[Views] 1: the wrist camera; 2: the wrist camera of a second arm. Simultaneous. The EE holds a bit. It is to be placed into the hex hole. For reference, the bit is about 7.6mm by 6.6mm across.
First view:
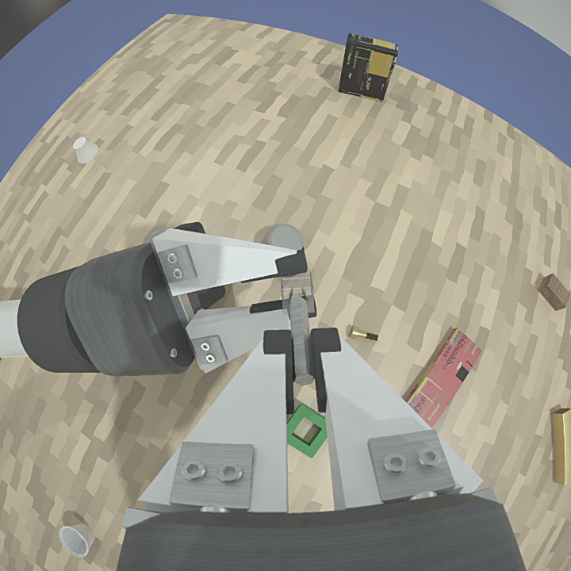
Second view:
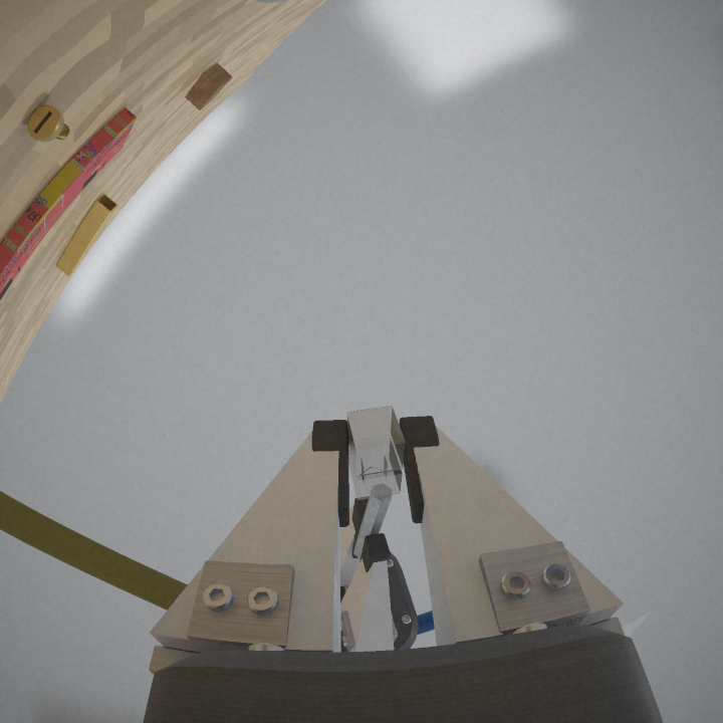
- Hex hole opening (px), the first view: (298, 301)
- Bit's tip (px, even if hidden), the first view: (297, 302)
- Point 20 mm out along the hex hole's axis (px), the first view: (299, 324)
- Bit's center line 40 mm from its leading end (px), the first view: (303, 373)
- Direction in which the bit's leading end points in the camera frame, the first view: [-0.02, -0.54, 0.84]
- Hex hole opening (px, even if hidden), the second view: (373, 479)
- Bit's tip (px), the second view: (382, 491)
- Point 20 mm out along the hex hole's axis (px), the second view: (372, 513)
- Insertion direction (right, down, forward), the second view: [-0.01, -0.81, -0.59]
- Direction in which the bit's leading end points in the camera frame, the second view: [0.15, -0.81, -0.57]
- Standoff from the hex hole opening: 7.0 mm
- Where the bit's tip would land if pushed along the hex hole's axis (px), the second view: (383, 478)
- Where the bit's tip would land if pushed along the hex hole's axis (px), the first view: (297, 295)
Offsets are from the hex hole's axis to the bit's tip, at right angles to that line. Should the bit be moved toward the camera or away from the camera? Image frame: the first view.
away from the camera
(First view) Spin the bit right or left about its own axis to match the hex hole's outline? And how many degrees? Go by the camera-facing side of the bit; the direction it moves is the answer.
Right, 17°
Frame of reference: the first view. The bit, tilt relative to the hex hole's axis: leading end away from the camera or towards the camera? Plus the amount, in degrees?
Towards, 9°
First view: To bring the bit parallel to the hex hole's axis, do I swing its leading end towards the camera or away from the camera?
Away
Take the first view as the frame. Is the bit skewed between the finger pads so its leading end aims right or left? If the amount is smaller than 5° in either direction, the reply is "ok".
ok
